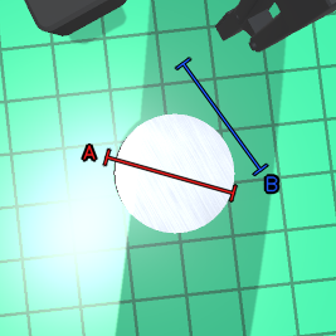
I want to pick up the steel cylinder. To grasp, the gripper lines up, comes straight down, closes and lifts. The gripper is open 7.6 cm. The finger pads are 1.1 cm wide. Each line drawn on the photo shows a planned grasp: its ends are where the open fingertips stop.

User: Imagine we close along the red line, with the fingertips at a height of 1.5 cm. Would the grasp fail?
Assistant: No
